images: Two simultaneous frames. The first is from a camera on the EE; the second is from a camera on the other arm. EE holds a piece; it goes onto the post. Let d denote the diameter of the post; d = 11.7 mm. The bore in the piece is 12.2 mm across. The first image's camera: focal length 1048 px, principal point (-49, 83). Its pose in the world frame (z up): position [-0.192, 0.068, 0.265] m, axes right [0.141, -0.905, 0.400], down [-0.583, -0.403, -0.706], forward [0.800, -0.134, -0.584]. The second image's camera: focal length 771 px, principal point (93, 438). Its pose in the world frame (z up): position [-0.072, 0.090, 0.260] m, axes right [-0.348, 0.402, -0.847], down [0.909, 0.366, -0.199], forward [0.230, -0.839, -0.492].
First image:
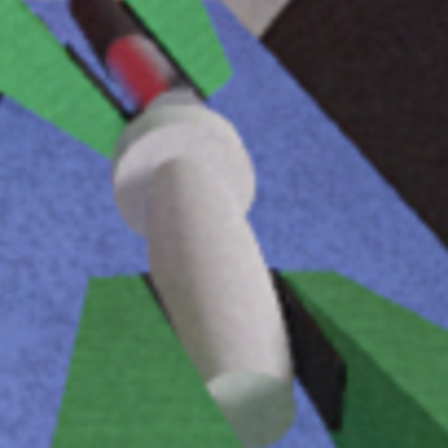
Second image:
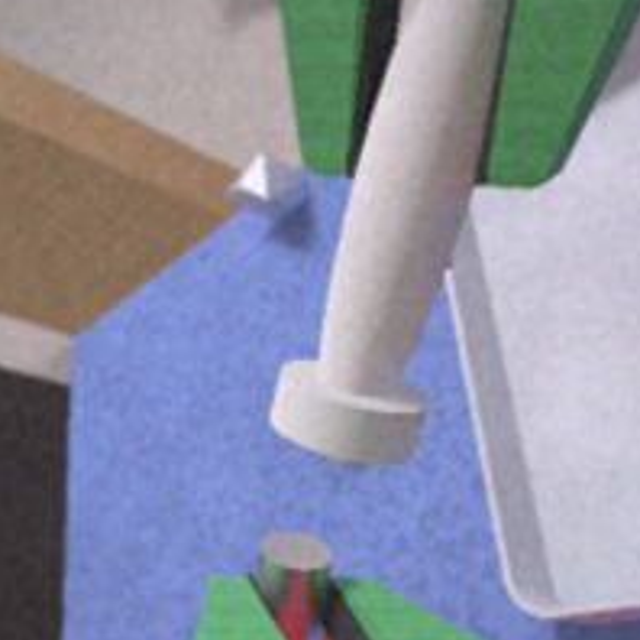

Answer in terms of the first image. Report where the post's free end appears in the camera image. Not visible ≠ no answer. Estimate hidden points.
(174, 121)

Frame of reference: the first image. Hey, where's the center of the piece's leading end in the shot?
(177, 164)

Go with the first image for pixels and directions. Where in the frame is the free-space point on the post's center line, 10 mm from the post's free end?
(187, 139)

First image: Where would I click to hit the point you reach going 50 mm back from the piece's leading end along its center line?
(227, 349)

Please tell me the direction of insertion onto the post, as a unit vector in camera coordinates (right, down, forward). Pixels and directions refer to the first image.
[-0.02, -0.28, 0.96]

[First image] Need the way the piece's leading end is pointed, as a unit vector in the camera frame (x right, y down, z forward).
[0.08, -0.36, 0.93]

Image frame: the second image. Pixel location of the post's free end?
(296, 550)

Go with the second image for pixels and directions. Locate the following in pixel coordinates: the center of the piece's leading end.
(340, 434)

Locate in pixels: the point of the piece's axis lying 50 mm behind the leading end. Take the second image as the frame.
(446, 70)

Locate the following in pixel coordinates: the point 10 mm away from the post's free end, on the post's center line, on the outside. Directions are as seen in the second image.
(303, 496)

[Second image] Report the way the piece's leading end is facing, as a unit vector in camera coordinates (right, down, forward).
[-0.14, 0.91, 0.40]

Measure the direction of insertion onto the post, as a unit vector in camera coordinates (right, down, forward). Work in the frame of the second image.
[-0.01, 0.92, 0.40]

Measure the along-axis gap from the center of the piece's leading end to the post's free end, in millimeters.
22.0 mm

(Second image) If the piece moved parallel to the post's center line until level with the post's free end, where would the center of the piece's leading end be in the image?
(321, 559)

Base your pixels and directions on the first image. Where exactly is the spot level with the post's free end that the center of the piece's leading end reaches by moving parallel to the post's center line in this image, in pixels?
(150, 122)

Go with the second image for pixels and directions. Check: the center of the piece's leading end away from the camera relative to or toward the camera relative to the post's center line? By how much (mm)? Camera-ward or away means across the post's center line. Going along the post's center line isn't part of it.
toward, 1.6 mm

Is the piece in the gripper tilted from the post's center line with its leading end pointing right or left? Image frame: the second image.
left

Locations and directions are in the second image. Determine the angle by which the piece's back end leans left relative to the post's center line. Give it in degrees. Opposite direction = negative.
-7
